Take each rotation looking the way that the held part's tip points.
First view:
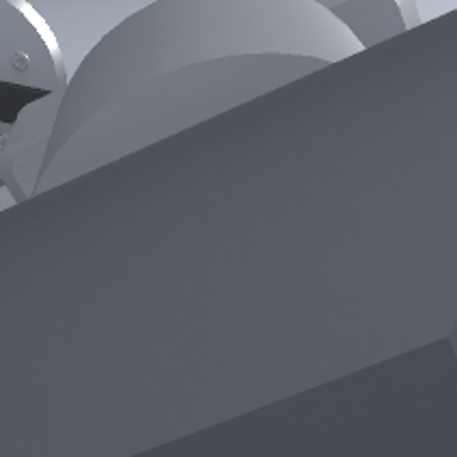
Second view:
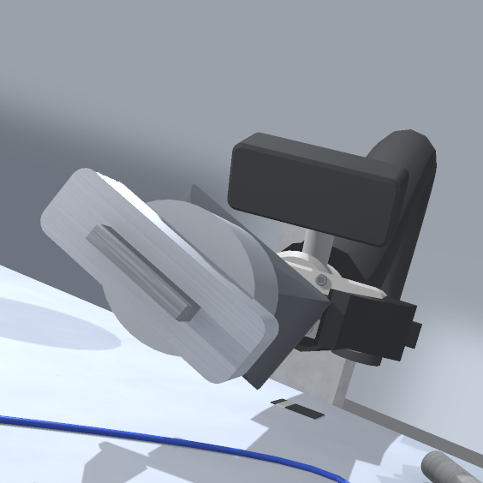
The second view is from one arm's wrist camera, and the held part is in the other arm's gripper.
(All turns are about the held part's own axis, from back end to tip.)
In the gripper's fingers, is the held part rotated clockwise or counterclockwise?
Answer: counterclockwise
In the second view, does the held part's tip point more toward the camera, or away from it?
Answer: toward
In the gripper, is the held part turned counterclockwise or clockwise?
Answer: counterclockwise
